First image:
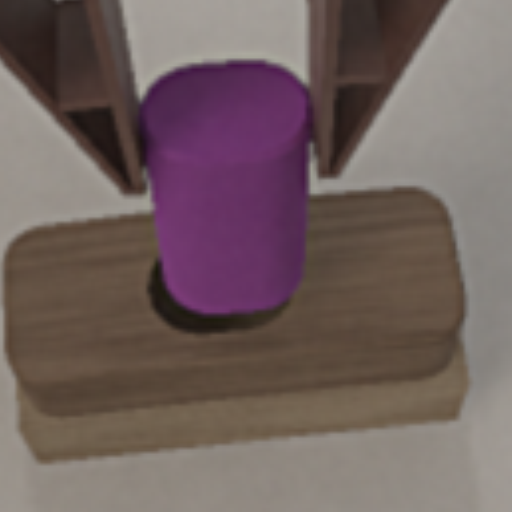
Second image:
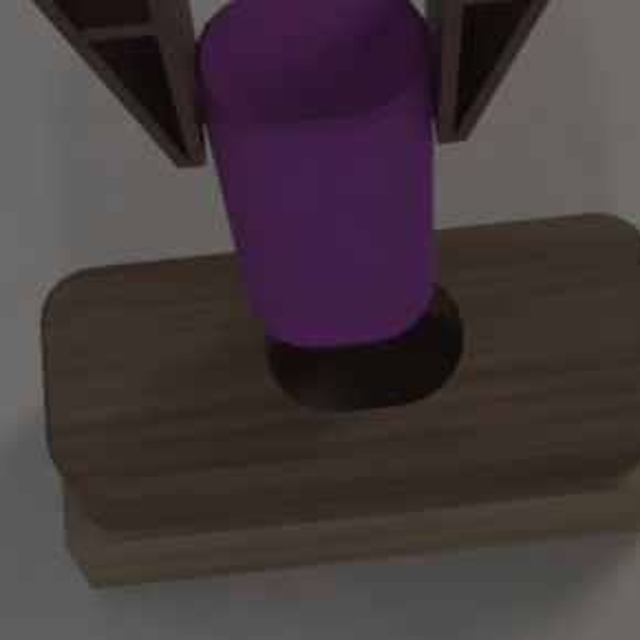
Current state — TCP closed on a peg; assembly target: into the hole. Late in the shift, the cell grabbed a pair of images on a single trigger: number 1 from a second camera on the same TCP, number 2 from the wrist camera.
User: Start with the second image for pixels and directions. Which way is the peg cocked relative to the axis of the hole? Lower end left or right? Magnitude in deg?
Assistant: right, 1°
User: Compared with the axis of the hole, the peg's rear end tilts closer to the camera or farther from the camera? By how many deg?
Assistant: farther, 1°
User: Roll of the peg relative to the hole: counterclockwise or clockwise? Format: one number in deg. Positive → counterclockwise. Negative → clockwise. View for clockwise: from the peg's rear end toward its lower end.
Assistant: -1
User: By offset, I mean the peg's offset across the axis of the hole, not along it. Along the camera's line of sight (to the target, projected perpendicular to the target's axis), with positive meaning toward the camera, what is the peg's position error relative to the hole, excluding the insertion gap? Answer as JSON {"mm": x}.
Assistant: {"mm": -3}
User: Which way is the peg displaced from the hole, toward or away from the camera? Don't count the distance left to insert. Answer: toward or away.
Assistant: away
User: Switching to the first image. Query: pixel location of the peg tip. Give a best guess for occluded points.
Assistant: (234, 268)
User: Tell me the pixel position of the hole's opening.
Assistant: (221, 282)
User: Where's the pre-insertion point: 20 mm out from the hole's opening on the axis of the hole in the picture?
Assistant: (215, 234)
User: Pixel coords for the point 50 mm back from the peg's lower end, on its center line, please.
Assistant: (226, 124)
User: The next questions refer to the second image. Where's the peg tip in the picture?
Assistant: (340, 285)
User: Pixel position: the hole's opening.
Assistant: (363, 339)
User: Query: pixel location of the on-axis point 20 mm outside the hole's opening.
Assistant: (360, 276)
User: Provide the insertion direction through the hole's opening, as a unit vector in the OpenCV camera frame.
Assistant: [0.04, 0.26, 0.97]
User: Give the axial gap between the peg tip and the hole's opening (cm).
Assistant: 1.2 cm
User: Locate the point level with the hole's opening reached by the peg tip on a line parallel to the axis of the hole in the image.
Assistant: (343, 321)
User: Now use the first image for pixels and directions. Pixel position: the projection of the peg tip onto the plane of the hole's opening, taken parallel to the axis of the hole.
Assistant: (236, 295)
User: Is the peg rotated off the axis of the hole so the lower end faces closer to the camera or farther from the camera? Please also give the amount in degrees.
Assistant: farther, 1°
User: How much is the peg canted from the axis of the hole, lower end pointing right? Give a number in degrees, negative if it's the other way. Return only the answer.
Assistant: -1
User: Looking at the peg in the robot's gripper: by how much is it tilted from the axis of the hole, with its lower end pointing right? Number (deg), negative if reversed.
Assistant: -1
